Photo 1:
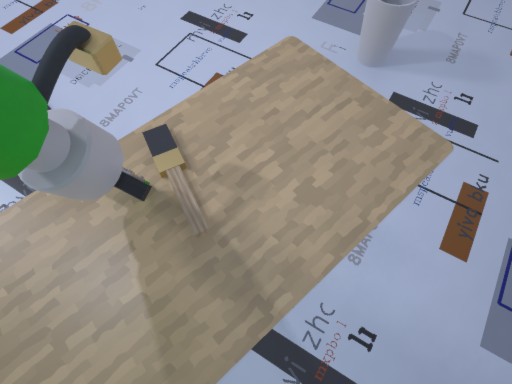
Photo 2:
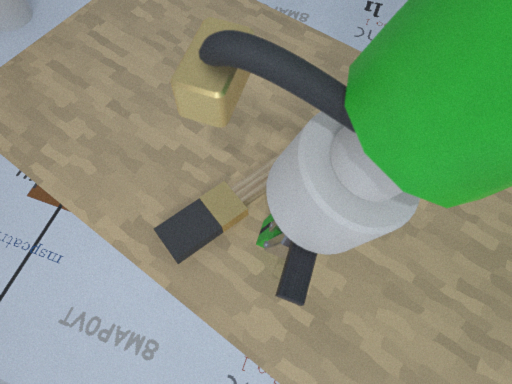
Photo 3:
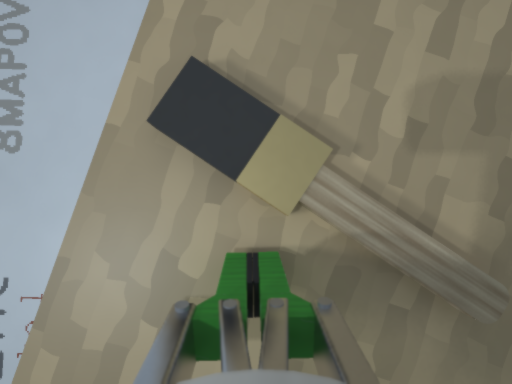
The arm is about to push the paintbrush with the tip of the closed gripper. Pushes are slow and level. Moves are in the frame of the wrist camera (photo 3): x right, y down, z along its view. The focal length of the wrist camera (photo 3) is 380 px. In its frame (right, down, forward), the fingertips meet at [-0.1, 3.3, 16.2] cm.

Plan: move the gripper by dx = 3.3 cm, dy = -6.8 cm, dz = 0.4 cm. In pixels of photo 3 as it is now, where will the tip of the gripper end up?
[327, 111]

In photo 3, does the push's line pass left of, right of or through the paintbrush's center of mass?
Left of it

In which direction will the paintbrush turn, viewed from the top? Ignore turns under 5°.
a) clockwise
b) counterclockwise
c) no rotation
a

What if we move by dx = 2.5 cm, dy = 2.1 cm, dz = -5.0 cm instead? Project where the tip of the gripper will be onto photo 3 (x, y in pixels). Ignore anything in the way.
[335, 375]

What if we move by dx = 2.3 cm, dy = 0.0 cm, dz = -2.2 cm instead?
[315, 280]

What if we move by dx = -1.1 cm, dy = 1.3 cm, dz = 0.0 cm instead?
[227, 299]

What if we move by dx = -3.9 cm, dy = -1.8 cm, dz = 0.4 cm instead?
[163, 226]
